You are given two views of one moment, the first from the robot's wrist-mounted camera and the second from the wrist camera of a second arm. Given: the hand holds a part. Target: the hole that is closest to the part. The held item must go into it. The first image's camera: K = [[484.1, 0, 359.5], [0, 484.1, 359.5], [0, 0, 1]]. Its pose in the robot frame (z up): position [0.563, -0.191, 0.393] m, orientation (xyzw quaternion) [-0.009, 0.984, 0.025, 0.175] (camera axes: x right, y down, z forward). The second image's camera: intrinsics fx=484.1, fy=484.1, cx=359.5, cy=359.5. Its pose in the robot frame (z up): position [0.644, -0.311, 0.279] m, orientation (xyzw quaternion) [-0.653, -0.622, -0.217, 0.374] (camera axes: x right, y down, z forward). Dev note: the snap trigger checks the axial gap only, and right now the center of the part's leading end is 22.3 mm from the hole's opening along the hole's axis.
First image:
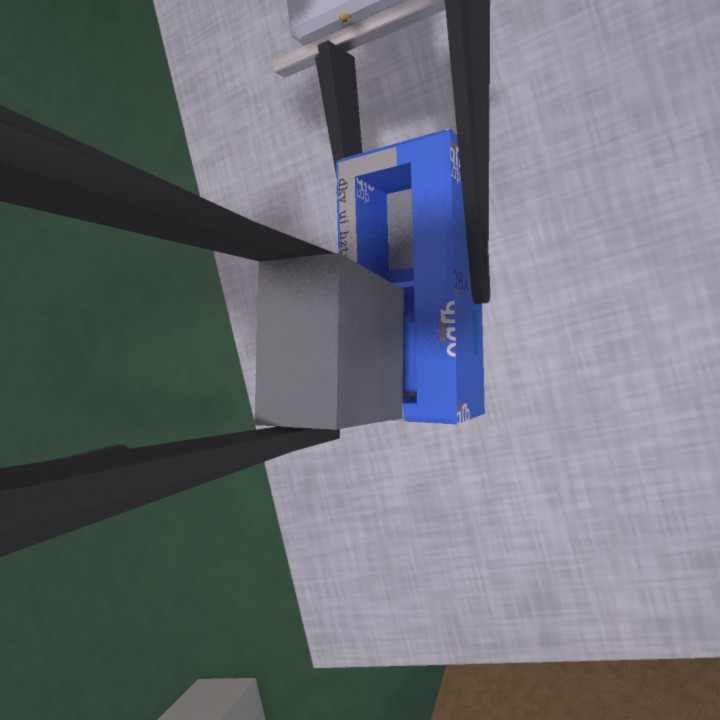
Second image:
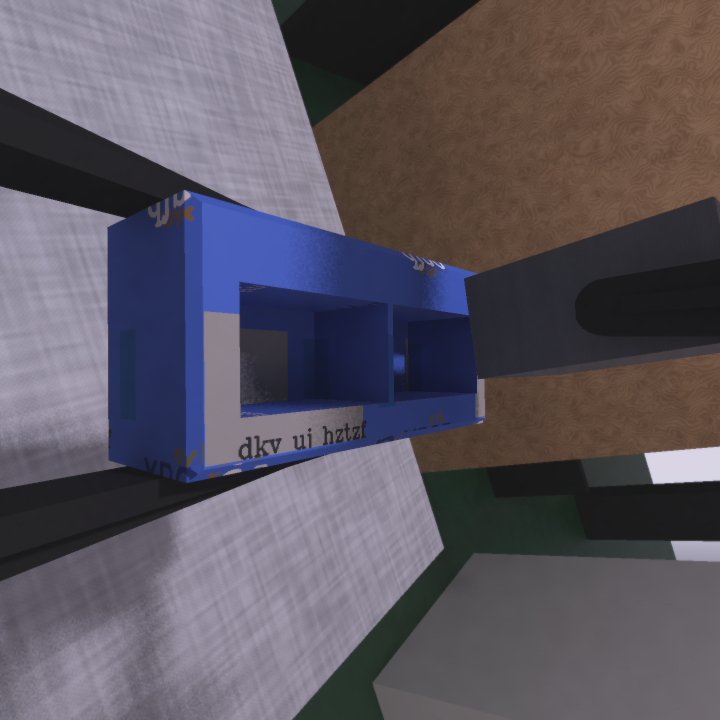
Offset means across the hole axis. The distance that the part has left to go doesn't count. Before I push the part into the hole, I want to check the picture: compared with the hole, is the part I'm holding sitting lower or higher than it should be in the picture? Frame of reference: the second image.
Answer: higher
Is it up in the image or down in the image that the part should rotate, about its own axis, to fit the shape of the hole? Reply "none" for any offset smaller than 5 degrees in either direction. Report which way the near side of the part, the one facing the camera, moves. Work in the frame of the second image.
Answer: none
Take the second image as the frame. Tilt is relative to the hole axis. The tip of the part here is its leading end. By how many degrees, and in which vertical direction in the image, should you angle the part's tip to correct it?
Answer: 8° up
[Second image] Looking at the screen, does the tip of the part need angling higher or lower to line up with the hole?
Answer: Higher
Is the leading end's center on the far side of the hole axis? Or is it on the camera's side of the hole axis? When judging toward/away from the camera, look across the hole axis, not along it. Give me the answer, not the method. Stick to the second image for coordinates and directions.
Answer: far side
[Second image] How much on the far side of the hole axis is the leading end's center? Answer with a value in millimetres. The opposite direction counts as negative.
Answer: +3.3
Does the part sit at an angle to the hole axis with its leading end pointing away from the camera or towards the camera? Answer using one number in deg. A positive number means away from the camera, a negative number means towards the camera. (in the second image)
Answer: +4
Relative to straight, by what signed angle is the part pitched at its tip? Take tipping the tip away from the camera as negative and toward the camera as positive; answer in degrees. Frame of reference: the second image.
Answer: -4°
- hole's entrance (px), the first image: [386, 346]
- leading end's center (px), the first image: [370, 354]
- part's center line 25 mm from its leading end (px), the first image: [338, 348]
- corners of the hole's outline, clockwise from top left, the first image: [357, 292], [414, 286], [417, 403], [360, 401]
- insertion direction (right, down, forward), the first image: [0.53, -0.03, 0.85]
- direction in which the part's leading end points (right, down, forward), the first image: [0.40, 0.06, 0.91]
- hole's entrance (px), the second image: [439, 353]
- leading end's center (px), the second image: [516, 331]
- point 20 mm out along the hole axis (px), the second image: [503, 352]
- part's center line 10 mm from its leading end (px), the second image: [552, 324]
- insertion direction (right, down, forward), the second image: [-0.75, 0.02, 0.66]
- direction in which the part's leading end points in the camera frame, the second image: [-0.69, 0.16, 0.71]
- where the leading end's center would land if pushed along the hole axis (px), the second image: [445, 336]
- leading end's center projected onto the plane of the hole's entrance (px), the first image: [398, 353]
